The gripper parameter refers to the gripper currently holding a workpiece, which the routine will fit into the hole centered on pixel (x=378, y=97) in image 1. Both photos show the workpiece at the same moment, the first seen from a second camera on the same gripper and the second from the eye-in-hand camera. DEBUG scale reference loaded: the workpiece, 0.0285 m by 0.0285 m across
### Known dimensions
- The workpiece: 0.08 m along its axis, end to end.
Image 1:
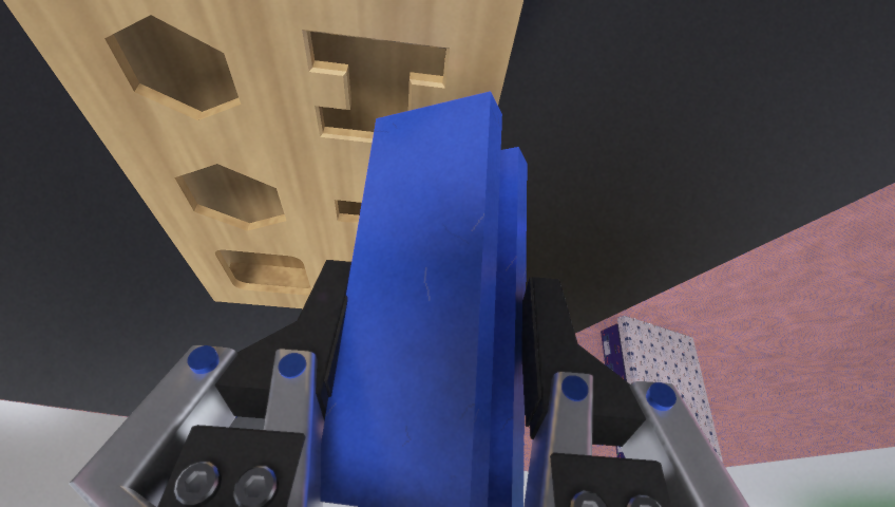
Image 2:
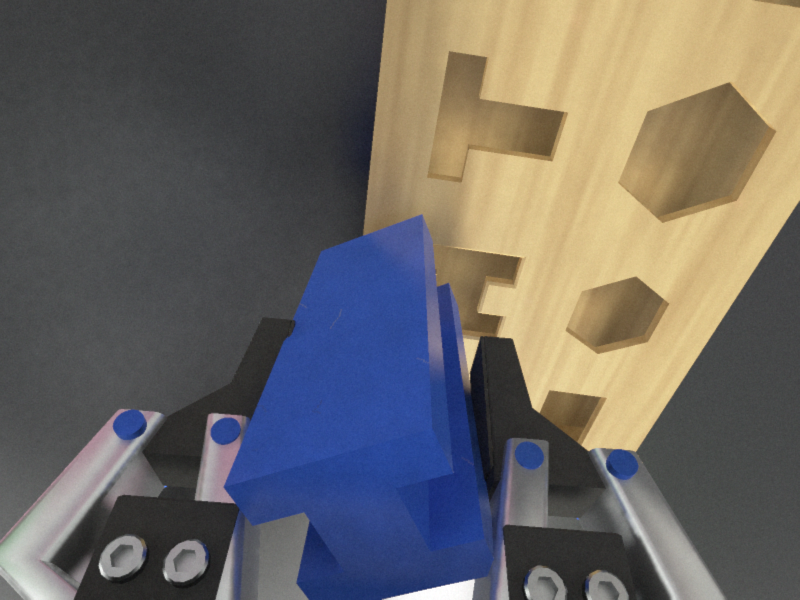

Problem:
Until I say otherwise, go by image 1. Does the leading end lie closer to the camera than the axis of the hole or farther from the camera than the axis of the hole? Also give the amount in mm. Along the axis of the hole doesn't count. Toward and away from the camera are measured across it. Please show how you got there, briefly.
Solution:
Image 1: leading end at (455, 142), hole at (378, 97)
Image 2: leading end at (391, 279), hole at (457, 295)
Let g be the gap along the axis, d the offset away from image 1's camera, and s the offset to the right in image 1
s ≈ 20.0 mm
In image 1 it looks 6.0 mm out along the axis: 0.66 g + 0.74 d - 0.09 s = 6.0
In image 2 it looks -5.4 mm out along the axis: 0.59 g - 0.78 d - 0.23 s = -5.4
Solving: g = 5.8 mm, d = 5.4 mm
Answer: 5.4 mm farther

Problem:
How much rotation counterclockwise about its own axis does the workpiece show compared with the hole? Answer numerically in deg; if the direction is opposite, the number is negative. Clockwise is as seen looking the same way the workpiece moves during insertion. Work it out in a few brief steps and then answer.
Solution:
Across its leading end, its midline runs from (405, 152) to (510, 131)
Matched to the hole, that would run from (398, 135) to (512, 149)
So it's rolled about 29° counterclockwise
Answer: 29

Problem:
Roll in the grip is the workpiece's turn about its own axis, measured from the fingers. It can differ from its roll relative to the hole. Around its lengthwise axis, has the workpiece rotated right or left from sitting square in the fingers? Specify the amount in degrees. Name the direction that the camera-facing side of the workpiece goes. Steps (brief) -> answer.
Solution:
Across its leading end, its midline runs from (405, 152) to (510, 131)
Square in the fingers, that would run from (398, 137) to (512, 147)
So it's rolled about 26° left
Answer: 26 degrees left

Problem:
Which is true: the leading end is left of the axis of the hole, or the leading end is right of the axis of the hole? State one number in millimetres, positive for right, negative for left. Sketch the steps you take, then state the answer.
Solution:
Leading end at (455, 142), hole at (378, 97)
Gap along the axis ≈ 5.8 mm
Pushed straight in, it lands at (456, 125)
Its miss has a component of 81.1 px right
Scale that way ≈ 4.06 px/mm
Offset = 81.1 / 4.06 = 20.0 mm
Answer: 20.0

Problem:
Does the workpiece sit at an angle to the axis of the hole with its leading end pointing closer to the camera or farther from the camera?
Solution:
closer

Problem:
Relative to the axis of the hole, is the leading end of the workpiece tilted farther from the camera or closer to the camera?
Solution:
closer
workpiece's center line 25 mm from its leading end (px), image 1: (447, 233)
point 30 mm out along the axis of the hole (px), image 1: (359, 195)
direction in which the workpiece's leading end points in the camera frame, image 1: [0.07, -0.91, 0.41]
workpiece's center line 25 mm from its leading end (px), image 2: (387, 326)
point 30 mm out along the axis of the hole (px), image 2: (461, 367)
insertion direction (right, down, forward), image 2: [0.06, -0.59, 0.80]
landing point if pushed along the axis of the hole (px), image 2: (392, 267)
